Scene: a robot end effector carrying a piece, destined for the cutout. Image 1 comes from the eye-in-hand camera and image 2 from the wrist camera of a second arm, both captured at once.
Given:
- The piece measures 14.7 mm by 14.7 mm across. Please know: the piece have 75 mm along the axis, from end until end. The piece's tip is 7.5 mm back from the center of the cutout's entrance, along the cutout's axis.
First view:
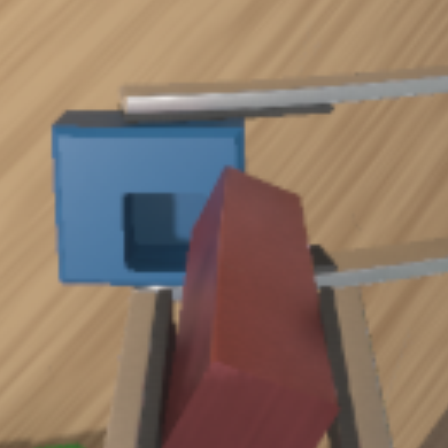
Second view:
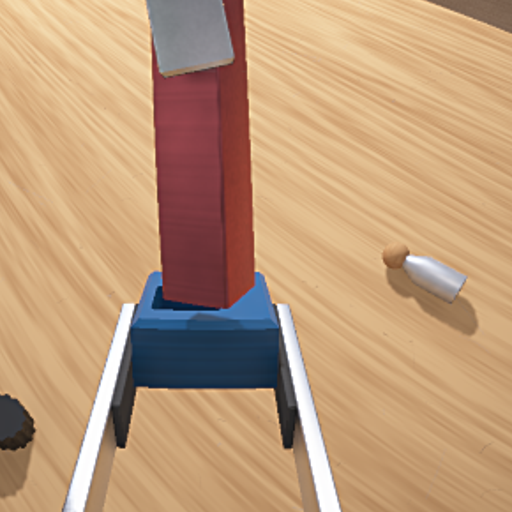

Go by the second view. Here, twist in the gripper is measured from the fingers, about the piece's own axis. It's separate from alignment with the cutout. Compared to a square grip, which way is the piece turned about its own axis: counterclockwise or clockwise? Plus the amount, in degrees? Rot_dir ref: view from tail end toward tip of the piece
26° clockwise
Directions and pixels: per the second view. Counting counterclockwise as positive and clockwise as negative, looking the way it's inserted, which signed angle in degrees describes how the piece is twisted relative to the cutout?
-26°
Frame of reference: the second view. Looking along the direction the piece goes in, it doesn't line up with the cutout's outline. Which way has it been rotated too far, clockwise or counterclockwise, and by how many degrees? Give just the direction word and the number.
clockwise 26
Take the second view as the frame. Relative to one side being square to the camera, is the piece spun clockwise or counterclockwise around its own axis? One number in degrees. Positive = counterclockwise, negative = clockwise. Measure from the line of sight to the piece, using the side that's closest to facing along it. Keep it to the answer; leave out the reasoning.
-27
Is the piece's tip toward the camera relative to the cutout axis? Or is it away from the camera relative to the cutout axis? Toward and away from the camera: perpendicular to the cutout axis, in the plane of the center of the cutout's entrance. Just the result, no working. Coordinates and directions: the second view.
Toward
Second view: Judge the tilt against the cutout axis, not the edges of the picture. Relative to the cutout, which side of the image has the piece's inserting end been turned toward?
Right
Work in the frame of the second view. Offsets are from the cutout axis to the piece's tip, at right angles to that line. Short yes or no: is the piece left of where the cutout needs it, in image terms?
No
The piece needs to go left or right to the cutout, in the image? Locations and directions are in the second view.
Left
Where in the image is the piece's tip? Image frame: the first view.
(246, 215)
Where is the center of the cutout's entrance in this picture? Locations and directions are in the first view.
(166, 233)
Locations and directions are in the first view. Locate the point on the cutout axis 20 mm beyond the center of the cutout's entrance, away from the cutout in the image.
(157, 268)
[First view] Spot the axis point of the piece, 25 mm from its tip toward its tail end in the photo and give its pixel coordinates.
(246, 268)
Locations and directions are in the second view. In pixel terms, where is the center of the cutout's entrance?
(187, 297)
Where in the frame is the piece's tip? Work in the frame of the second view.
(210, 291)
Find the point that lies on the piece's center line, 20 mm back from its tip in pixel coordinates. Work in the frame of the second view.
(206, 201)
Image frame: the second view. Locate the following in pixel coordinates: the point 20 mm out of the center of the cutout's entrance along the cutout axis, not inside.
(186, 219)
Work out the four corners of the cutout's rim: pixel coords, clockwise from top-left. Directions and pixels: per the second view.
(157, 285), (219, 286), (220, 310), (150, 309)
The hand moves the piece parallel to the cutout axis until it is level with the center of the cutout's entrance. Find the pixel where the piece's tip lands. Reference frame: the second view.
(210, 323)
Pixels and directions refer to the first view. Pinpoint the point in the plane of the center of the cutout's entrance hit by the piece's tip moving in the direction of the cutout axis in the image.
(246, 204)
